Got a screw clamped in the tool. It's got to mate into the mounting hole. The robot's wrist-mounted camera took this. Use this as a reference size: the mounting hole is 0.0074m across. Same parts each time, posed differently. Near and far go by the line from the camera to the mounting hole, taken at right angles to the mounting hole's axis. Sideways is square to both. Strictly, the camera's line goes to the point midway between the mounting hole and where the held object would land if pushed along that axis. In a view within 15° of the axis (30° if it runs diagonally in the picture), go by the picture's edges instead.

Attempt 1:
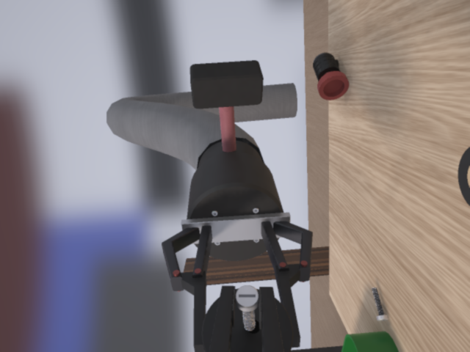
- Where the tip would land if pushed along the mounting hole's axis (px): (249, 326)

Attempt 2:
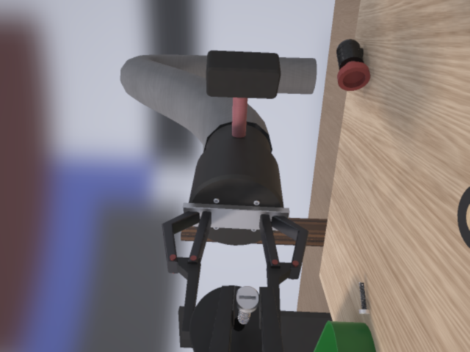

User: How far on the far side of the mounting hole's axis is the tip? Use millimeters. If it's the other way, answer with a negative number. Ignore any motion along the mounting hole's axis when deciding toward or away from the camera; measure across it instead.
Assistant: 0
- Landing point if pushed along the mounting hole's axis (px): (242, 325)

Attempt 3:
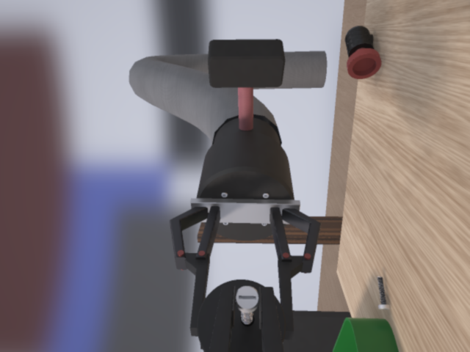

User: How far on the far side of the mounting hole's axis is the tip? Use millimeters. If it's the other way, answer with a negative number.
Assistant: -1
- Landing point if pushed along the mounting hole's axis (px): (247, 320)

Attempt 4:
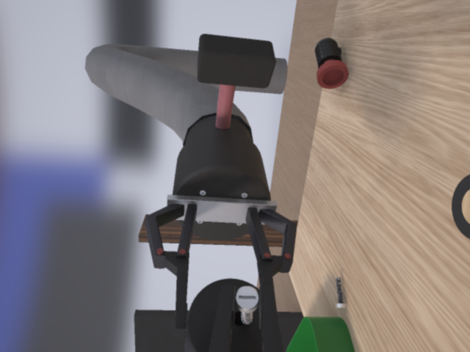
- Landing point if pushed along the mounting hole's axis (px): (246, 319)

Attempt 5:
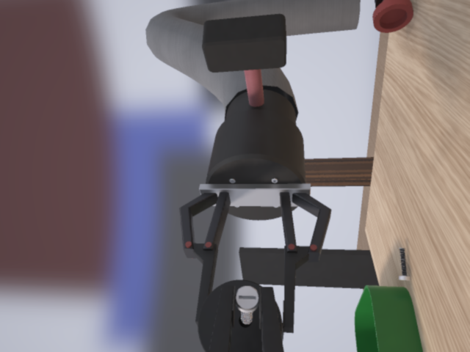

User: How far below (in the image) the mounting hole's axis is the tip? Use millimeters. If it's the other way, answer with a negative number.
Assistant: 0
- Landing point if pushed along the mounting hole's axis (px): (249, 320)

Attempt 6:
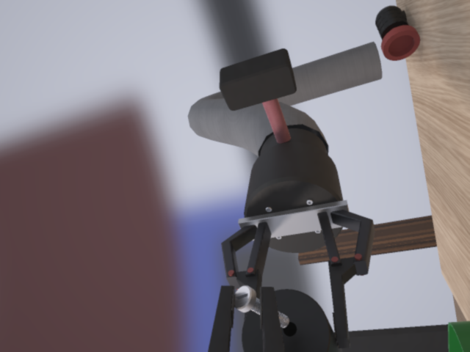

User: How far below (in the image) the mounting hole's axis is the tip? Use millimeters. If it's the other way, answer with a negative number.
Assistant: 0
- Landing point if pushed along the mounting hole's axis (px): (289, 329)

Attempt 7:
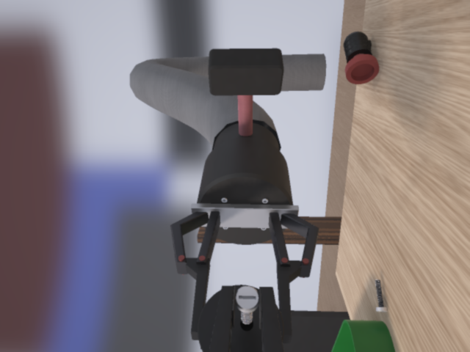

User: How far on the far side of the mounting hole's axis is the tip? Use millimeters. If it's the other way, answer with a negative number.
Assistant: 0
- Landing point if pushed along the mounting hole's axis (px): (246, 324)

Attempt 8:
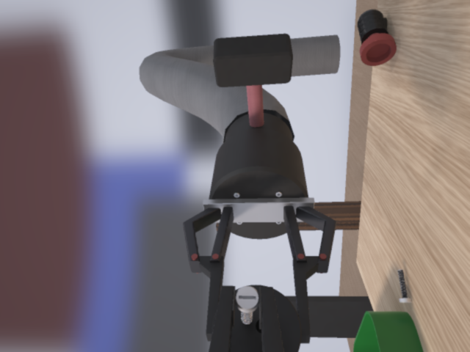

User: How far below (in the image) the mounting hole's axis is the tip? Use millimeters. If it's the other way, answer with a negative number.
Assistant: -3
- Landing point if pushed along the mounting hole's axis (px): (247, 320)
